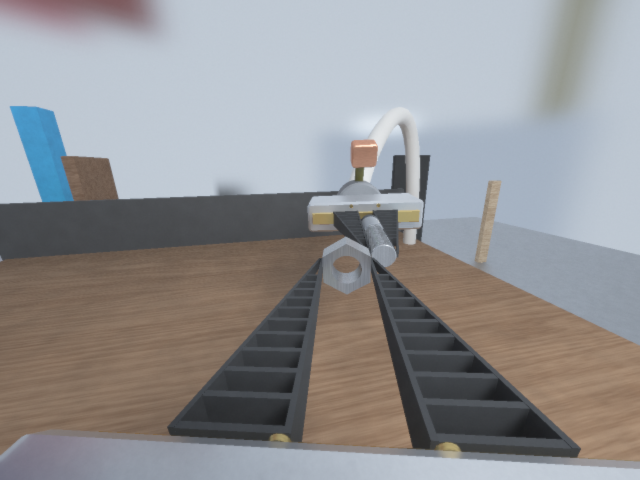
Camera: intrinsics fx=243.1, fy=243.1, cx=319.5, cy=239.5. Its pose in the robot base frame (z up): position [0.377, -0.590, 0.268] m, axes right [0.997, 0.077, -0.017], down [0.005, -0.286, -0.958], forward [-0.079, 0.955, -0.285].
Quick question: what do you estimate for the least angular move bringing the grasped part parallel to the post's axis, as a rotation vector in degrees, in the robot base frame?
[2, 0, 0]

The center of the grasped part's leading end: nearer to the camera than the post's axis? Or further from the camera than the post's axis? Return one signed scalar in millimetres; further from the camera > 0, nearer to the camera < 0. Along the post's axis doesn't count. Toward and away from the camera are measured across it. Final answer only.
-8

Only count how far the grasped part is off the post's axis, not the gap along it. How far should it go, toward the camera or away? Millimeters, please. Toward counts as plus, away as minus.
-8 mm

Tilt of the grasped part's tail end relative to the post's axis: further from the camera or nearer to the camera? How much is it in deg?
Nearer, 2°

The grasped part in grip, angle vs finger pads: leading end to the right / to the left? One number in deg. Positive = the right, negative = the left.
0

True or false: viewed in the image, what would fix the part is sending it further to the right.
True

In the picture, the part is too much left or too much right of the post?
Too much left

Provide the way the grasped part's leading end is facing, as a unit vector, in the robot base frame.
[0.00, 1.00, 0.01]

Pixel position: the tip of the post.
(383, 256)

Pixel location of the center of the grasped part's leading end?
(346, 260)

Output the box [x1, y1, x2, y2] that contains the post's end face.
[371, 245, 395, 267]

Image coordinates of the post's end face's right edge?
(395, 253)

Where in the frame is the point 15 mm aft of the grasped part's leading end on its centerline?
(346, 268)

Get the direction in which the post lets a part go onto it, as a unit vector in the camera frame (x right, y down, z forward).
[0.08, -0.33, 0.94]

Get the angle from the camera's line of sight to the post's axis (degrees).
25°

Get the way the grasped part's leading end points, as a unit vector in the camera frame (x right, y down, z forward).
[0.08, -0.29, 0.95]

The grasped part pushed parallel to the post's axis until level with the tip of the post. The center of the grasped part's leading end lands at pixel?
(345, 255)

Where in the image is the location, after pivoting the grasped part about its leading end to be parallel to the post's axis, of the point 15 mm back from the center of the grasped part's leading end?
(346, 269)
